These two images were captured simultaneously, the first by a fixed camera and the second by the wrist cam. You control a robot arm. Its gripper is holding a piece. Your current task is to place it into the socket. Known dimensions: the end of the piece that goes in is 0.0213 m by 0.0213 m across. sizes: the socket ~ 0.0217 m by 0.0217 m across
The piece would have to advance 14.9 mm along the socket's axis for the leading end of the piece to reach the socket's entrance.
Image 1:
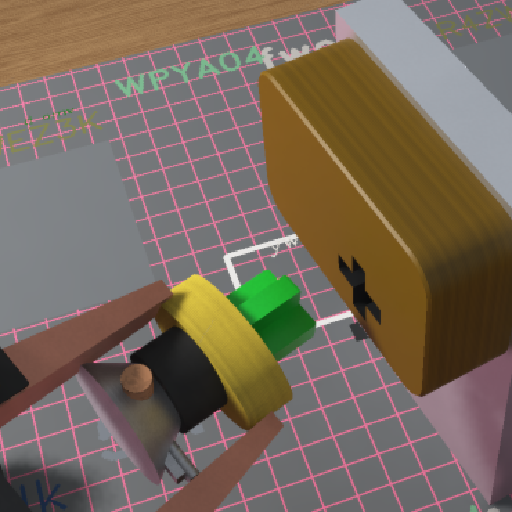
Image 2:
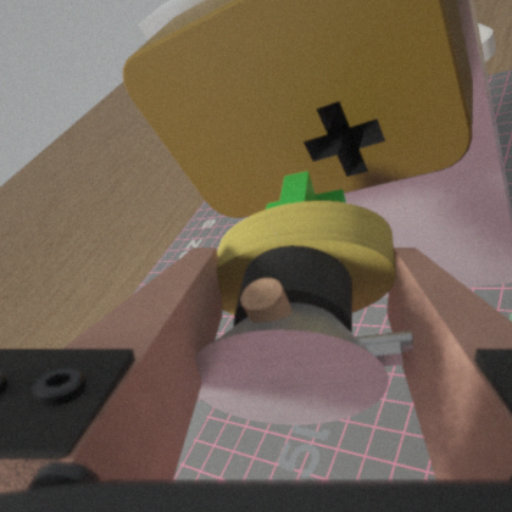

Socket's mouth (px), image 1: [359, 289]
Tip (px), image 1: [291, 301]
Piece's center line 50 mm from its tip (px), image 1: [136, 409]
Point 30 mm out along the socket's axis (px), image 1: [257, 337]
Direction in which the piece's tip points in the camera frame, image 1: [0.75, -0.50, 0.43]
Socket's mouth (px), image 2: [343, 141]
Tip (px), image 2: [307, 205]
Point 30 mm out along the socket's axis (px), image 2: [318, 212]
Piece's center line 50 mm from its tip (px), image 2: [289, 356]
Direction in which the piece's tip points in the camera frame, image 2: [0.08, -0.72, 0.69]
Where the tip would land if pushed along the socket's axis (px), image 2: [319, 173]
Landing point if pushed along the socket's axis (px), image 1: [339, 278]
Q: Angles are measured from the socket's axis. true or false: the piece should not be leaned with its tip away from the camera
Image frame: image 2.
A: true
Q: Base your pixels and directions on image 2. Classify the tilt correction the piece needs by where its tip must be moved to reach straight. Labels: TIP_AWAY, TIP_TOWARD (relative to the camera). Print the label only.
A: TIP_TOWARD
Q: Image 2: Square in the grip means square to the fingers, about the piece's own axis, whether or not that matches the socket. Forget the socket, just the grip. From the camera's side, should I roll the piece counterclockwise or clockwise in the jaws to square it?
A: clockwise
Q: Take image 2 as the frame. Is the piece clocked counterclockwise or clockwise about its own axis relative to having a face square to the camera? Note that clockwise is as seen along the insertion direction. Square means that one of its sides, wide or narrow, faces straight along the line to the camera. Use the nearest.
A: Counterclockwise
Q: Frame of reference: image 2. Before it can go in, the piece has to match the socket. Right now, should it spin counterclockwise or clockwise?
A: counterclockwise
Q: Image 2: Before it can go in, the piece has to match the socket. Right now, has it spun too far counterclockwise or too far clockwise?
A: clockwise
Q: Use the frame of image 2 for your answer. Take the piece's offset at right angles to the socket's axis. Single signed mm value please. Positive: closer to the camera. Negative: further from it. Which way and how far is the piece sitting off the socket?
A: -12
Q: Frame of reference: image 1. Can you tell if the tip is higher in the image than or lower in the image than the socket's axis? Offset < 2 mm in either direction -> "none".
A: Higher
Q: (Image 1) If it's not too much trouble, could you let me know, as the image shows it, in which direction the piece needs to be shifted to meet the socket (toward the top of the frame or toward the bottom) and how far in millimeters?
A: Toward the bottom of the frame, 5 mm
